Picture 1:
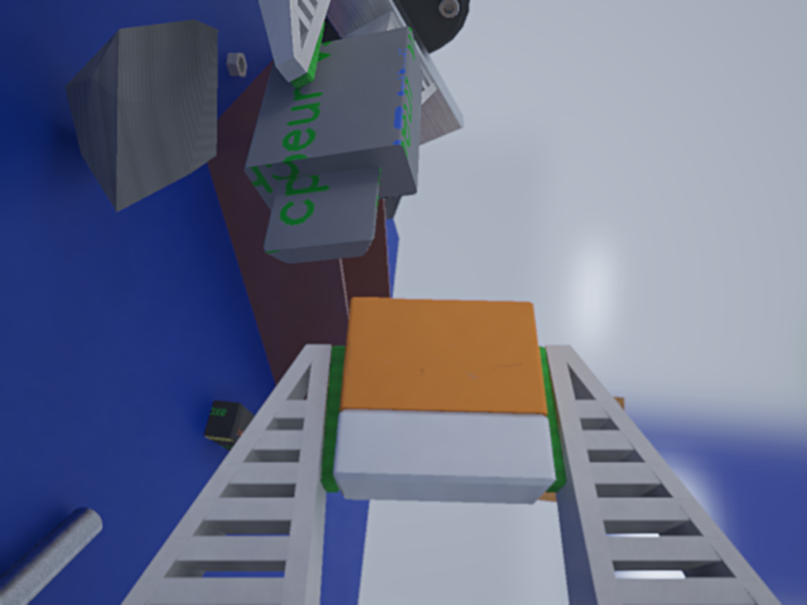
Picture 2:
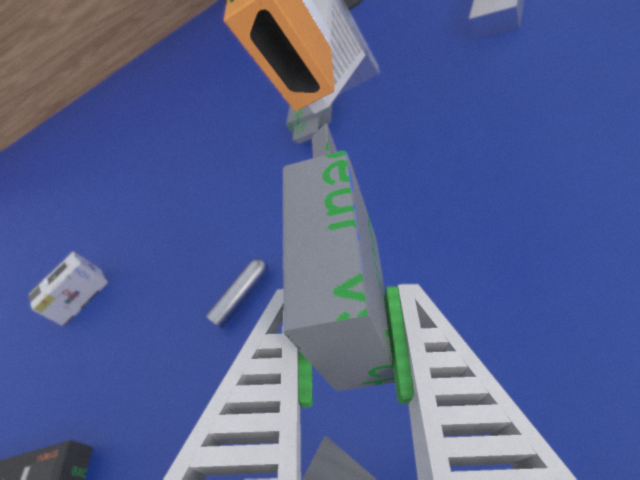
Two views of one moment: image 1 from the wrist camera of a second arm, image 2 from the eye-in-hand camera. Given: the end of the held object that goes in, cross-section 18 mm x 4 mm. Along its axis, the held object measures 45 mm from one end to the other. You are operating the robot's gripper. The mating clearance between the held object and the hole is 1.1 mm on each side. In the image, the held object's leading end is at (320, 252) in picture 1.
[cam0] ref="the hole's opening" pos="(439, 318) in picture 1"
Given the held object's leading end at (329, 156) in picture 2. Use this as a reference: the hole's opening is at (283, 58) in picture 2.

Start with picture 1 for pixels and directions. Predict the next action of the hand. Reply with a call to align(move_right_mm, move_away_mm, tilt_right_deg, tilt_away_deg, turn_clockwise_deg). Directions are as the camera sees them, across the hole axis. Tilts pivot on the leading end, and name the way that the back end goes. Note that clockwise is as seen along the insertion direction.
align(18.1, -1.7, -1, 2, -13)
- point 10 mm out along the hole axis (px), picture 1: (439, 261)
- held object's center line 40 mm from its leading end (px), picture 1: (347, 84)
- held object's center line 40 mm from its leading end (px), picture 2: (346, 327)
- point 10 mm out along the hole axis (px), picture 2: (282, 89)
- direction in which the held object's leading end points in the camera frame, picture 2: [-0.05, -0.80, 0.60]
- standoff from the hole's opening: 11.4 mm
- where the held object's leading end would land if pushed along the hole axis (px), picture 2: (327, 121)
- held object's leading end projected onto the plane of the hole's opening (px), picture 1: (312, 315)
